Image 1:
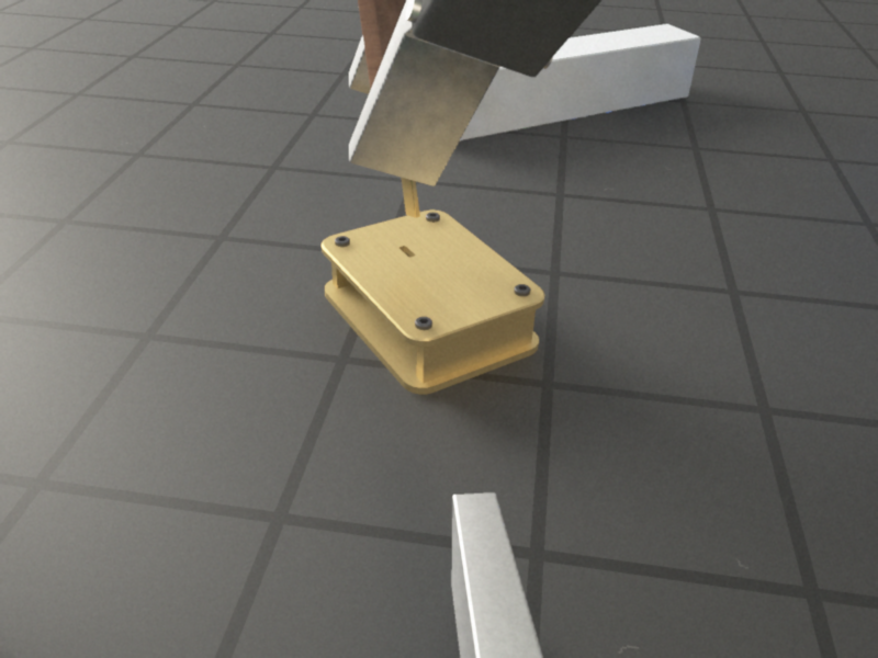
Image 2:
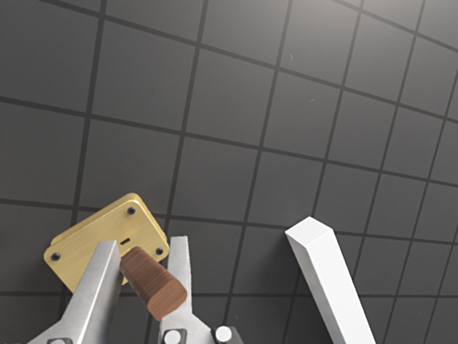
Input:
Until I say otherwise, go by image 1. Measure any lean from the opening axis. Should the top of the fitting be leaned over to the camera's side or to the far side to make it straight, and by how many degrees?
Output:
To the camera's side, 14 degrees.

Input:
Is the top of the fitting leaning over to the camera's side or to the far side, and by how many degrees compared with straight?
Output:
To the far side, 14 degrees.

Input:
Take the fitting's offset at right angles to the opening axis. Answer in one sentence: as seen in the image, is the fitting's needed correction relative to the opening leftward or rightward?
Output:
Its needed correction is leftward.

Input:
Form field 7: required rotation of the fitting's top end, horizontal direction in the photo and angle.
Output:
Right, 8°
